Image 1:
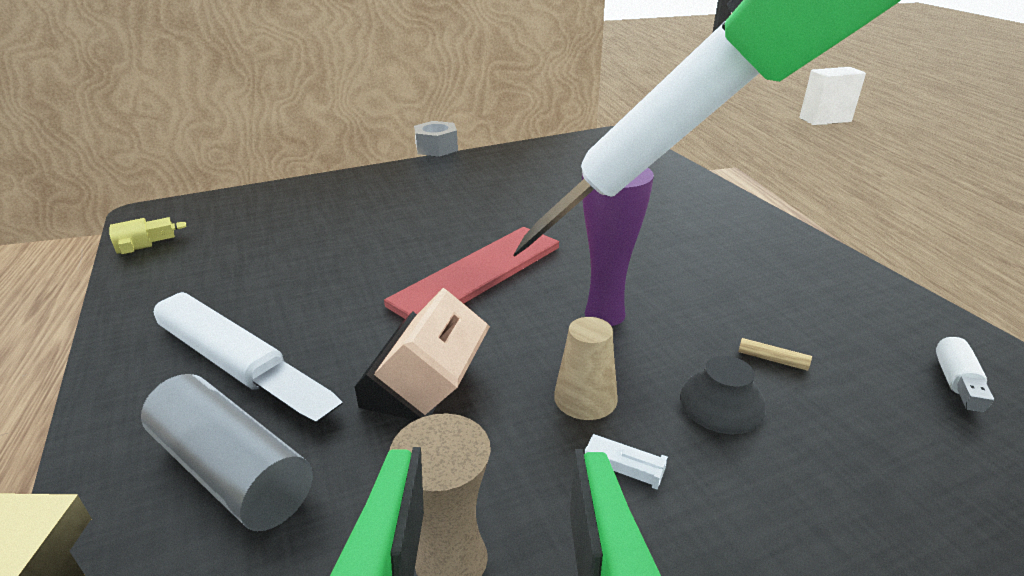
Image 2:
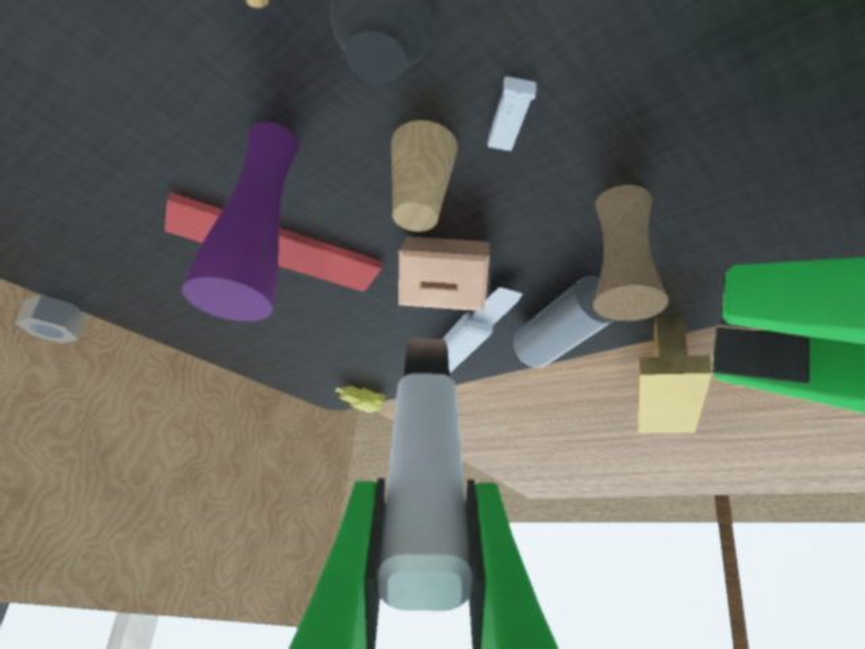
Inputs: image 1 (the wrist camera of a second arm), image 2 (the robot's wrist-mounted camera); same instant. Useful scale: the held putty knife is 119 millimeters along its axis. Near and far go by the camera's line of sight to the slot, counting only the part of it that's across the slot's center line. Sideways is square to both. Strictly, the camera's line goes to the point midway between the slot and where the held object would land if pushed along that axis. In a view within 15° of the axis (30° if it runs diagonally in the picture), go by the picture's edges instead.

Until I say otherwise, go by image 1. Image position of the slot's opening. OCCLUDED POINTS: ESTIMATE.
[450, 327]
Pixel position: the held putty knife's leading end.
[519, 245]
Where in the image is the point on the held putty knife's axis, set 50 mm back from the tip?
[620, 155]
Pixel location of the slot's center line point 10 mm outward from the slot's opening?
[464, 313]
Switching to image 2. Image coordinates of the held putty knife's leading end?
[427, 339]
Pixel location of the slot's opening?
[438, 286]
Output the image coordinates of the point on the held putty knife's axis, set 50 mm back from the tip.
[426, 407]
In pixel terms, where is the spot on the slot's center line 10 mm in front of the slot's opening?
[437, 293]
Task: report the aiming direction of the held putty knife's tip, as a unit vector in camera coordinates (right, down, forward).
[0.00, -0.38, 0.93]
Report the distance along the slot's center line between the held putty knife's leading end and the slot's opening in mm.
49.6 mm
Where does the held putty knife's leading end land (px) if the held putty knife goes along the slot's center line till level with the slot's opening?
[437, 293]
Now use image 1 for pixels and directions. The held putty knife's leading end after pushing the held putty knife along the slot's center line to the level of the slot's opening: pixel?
[443, 320]
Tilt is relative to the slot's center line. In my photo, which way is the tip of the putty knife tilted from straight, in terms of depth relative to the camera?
Away from the camera
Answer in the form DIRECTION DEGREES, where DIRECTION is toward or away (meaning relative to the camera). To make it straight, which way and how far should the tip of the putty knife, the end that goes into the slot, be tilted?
toward 4.7
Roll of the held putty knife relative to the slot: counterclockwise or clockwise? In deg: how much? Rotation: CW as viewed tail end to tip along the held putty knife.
Counterclockwise, 1.4°
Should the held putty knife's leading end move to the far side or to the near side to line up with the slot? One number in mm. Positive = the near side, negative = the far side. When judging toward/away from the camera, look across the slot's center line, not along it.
-0.1
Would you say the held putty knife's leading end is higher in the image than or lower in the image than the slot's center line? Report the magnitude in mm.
Higher, 3.6 mm
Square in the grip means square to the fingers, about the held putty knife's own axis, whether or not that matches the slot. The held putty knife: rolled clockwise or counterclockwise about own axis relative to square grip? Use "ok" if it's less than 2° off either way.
ok
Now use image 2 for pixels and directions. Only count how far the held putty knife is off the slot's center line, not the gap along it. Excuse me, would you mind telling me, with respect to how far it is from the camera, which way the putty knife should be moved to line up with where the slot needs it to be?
Nearer the camera
